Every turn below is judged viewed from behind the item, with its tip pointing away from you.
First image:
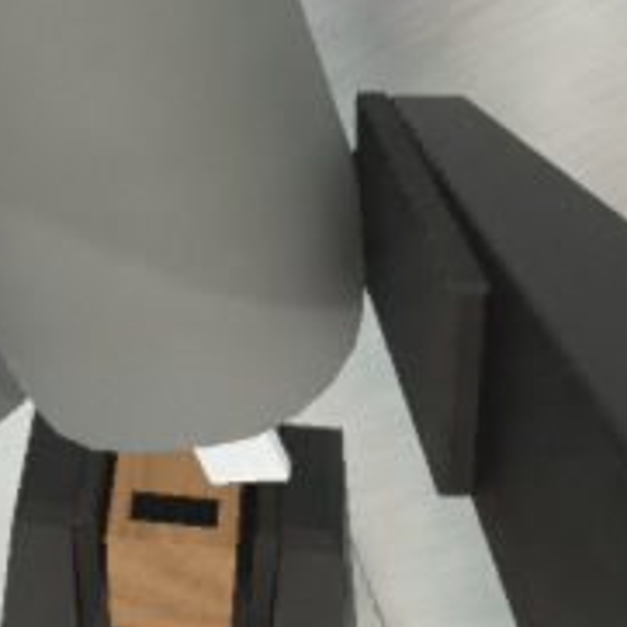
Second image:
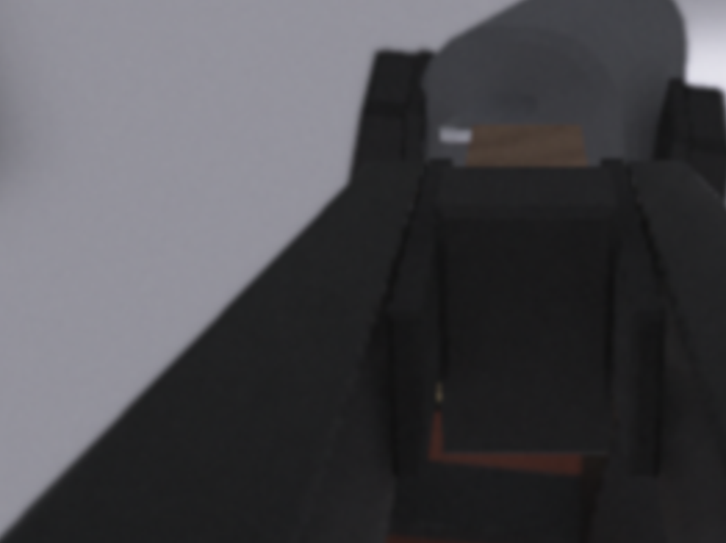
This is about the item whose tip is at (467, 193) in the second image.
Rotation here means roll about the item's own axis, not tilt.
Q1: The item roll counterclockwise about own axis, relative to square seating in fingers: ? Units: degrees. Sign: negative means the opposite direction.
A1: -9

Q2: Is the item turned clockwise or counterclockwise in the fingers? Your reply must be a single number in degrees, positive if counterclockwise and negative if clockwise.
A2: -9
